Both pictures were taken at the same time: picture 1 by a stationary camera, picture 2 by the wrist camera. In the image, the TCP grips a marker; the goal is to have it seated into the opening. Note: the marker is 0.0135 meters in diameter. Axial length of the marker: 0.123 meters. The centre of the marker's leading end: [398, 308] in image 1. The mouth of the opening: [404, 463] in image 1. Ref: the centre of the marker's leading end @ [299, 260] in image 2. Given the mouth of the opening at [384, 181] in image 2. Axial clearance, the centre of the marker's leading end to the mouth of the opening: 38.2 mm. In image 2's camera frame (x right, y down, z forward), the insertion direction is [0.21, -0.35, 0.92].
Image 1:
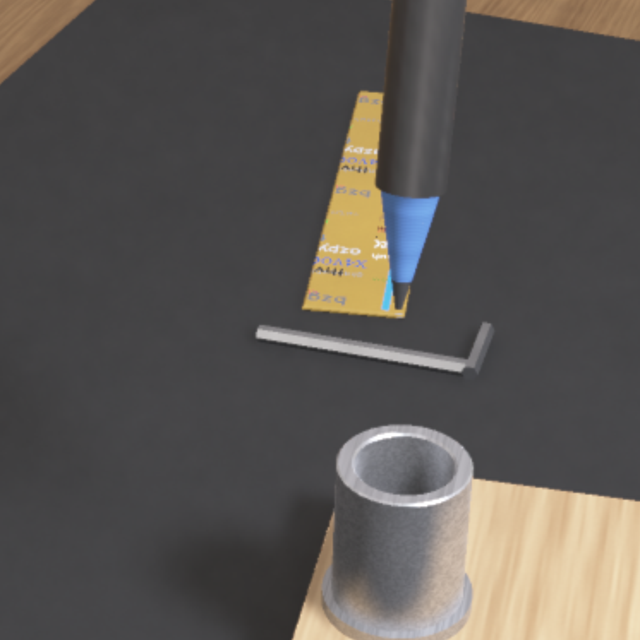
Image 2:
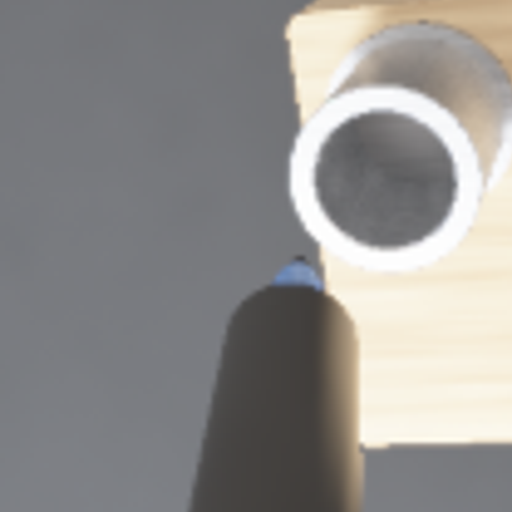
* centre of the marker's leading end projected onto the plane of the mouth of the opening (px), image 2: [362, 165]
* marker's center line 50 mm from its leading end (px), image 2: [279, 468]
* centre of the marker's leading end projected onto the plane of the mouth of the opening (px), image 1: [389, 469]
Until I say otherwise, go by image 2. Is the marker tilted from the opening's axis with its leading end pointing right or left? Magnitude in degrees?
left, 12°
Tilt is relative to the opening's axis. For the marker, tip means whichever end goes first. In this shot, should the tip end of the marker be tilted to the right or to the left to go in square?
It should be tilted to the right.
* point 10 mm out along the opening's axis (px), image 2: [371, 204]
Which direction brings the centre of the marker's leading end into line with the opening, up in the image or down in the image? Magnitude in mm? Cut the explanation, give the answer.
down, 2 mm
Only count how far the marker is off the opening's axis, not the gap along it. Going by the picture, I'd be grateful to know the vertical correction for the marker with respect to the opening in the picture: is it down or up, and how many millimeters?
Down, 2 mm
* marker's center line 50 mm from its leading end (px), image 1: [424, 53]
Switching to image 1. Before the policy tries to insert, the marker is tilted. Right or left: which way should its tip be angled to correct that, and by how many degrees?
Right, 2 degrees
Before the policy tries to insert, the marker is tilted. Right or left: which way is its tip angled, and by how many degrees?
Left, 2 degrees
